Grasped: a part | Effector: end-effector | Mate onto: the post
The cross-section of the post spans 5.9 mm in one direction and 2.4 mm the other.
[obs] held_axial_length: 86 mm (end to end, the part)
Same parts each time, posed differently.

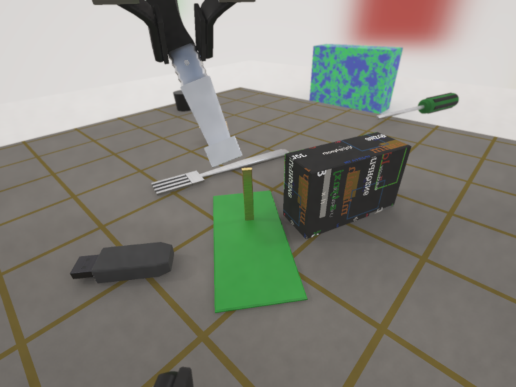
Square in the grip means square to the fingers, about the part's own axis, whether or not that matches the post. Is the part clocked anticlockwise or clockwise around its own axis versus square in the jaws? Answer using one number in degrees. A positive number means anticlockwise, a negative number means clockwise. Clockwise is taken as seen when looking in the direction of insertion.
-15

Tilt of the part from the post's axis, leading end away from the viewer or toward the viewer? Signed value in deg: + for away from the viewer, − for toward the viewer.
-24

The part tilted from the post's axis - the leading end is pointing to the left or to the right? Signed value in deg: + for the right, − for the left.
18

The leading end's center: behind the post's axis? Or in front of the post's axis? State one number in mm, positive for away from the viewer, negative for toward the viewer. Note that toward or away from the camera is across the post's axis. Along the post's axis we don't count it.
-3.1
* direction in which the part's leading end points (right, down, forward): [0.37, 0.91, 0.17]
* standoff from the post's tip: 7.1 mm

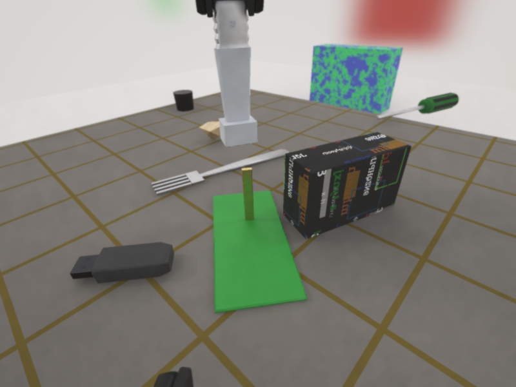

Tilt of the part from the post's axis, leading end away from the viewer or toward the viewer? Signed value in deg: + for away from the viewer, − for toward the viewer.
-2

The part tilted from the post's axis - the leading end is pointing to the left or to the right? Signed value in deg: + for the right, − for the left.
0

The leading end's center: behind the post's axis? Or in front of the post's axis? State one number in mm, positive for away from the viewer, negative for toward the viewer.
-1.2
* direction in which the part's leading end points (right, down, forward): [0.03, 0.85, 0.52]
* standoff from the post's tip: 18.0 mm

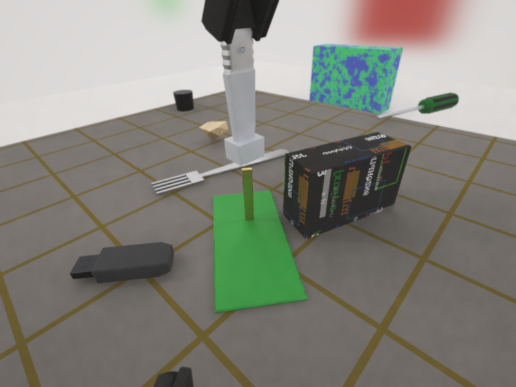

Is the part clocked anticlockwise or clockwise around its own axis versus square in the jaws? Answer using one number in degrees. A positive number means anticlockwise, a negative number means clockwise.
-6

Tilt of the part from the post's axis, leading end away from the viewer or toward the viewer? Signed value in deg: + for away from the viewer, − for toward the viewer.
1

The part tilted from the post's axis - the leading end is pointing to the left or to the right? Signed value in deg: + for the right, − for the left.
1

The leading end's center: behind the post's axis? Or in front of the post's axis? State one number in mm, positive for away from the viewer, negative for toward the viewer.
-1.2
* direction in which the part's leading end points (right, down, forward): [0.04, 0.83, 0.56]
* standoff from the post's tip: 8.2 mm

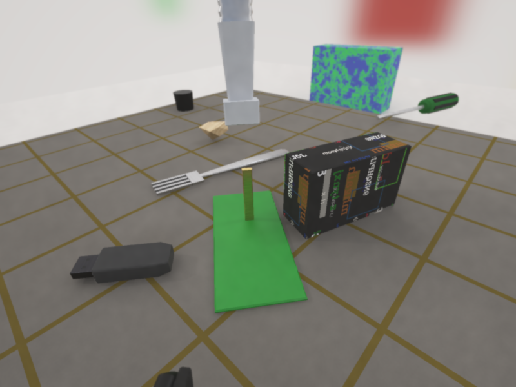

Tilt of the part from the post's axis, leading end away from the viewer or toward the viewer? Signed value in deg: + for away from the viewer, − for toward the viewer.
-7

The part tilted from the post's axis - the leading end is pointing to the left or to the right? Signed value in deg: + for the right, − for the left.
0

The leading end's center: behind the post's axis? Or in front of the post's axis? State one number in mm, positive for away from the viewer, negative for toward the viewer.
-1.1
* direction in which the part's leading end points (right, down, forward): [0.03, 0.90, 0.43]
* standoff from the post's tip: 28.1 mm

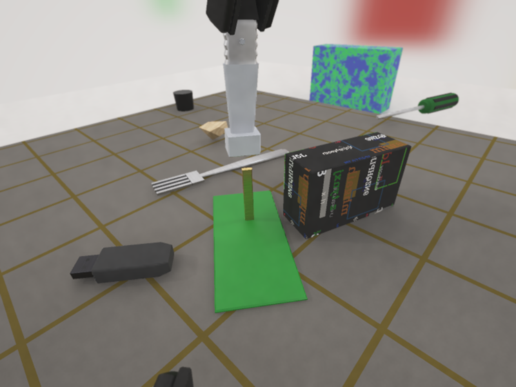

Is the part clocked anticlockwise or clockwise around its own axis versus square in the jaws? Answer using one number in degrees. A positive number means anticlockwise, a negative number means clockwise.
-26

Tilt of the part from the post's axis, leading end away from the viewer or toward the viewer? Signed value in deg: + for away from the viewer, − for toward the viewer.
0

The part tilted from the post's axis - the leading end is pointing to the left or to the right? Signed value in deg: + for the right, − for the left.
-2
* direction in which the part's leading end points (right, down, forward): [-0.01, 0.84, 0.54]
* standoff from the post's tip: 11.4 mm

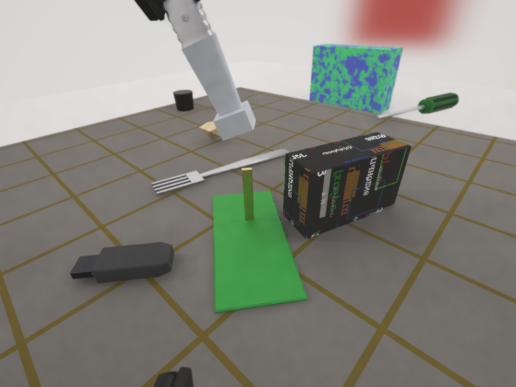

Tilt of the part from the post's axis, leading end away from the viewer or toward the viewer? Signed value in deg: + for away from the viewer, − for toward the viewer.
1

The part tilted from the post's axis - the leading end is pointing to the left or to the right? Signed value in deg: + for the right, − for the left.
21

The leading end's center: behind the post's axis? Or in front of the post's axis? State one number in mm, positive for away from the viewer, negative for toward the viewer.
-2.7
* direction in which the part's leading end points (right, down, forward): [0.37, 0.76, 0.53]
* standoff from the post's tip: 24.2 mm

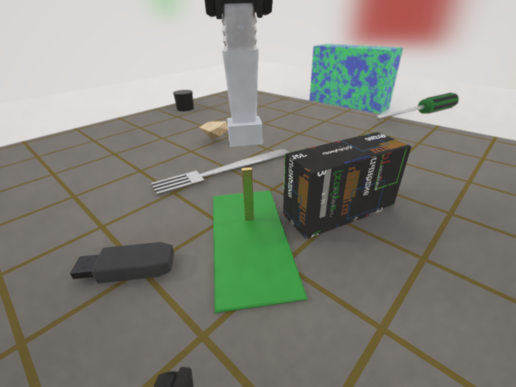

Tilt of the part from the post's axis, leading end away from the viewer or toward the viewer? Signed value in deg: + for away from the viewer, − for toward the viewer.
0

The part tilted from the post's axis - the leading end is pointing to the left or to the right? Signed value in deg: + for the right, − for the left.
0

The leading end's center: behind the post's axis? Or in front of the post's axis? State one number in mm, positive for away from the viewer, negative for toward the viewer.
0.0
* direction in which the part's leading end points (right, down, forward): [0.03, 0.84, 0.55]
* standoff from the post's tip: 17.1 mm

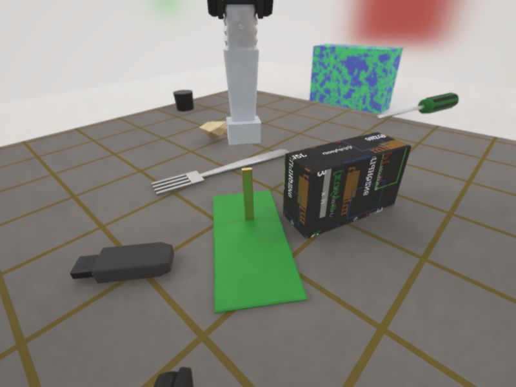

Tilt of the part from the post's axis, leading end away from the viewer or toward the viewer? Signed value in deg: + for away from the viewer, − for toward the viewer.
-2

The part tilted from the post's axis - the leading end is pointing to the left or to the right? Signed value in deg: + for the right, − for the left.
-1

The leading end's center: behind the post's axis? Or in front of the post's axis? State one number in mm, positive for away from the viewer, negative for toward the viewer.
2.6
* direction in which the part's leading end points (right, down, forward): [0.00, 0.85, 0.52]
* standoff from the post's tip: 16.7 mm
